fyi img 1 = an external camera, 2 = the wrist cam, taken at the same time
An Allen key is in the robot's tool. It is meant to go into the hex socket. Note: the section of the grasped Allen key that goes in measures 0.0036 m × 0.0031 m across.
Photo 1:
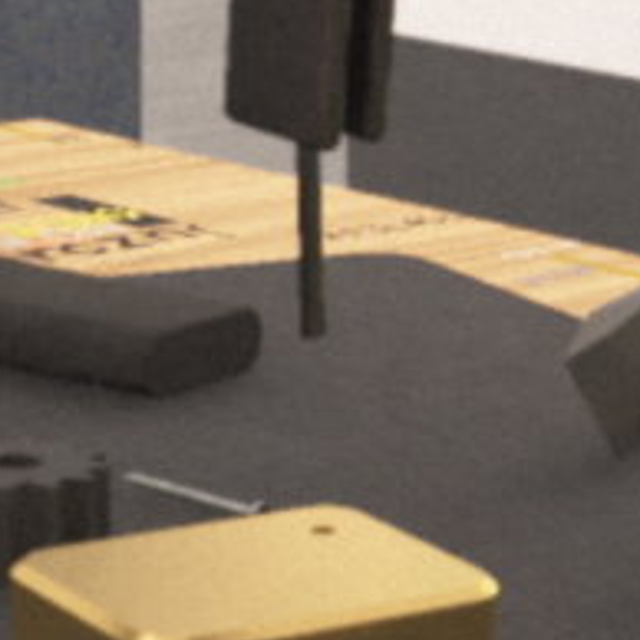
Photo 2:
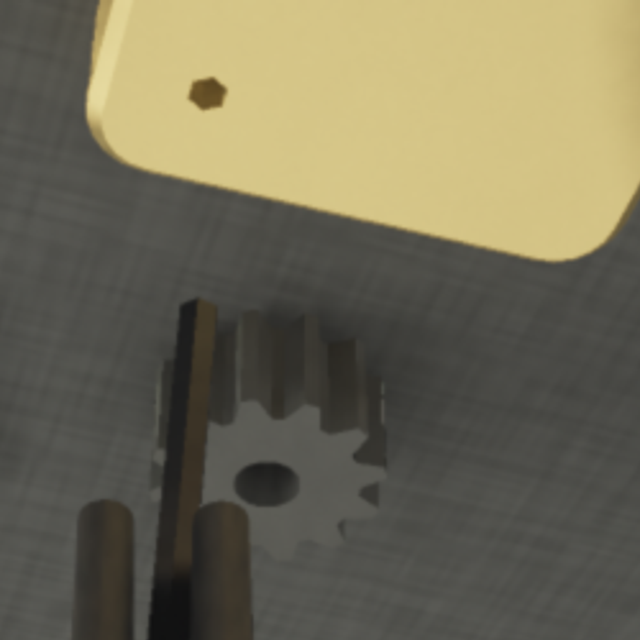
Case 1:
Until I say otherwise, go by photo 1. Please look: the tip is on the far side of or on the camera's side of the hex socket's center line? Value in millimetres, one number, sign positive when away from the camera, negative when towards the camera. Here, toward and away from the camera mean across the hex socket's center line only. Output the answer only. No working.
1.8

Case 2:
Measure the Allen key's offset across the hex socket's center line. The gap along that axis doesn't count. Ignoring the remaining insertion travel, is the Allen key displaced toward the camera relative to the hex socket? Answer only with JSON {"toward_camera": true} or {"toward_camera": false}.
{"toward_camera": false}

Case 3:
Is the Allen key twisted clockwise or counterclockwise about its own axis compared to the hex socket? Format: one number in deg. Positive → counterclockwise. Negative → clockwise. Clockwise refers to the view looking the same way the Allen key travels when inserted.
16

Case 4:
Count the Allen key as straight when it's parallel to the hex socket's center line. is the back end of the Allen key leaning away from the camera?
yes

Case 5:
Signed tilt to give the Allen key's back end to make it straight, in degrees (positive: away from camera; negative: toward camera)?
-6°

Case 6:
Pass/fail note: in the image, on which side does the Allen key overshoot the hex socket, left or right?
Left

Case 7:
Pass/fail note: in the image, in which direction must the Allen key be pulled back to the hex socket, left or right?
Right

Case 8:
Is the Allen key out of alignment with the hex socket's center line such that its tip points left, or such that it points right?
Right

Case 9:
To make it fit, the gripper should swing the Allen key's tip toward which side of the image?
Left
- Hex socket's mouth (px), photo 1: [323, 530]
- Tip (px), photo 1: [313, 337]
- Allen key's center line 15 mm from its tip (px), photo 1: [310, 224]
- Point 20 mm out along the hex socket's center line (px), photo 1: [326, 386]
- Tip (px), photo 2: [198, 310]
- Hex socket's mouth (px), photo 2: [207, 93]
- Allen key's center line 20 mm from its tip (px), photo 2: [181, 500]
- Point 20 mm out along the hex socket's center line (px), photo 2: [201, 236]
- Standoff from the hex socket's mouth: 26.2 mm
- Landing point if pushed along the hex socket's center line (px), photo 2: [207, 118]
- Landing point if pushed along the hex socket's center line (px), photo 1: [309, 525]

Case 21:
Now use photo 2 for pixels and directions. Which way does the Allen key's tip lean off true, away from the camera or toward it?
Toward

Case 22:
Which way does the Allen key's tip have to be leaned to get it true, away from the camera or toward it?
Away
